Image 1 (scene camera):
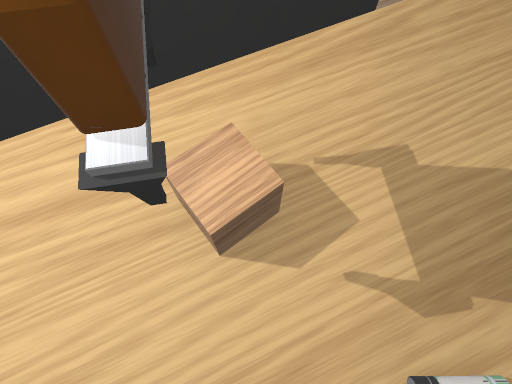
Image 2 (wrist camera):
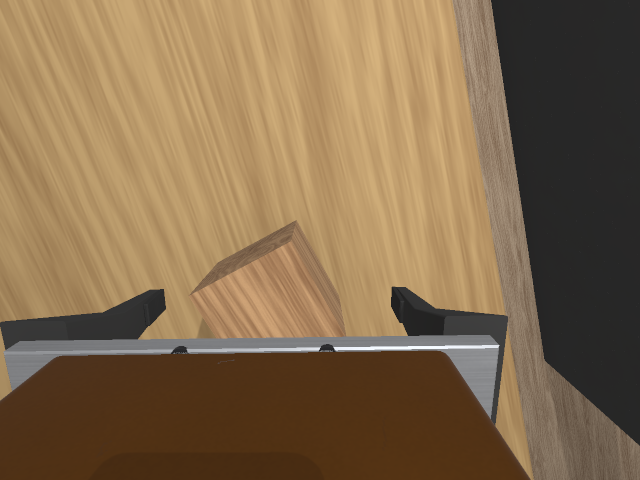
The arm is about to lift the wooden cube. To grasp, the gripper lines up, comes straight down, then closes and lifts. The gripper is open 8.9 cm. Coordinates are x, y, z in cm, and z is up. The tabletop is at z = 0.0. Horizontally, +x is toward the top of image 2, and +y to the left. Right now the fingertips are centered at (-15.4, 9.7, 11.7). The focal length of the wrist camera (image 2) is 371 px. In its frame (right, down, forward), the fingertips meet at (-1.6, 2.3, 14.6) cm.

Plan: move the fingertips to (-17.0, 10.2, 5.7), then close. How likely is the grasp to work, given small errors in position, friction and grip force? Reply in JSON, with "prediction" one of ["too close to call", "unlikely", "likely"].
{"prediction": "unlikely"}
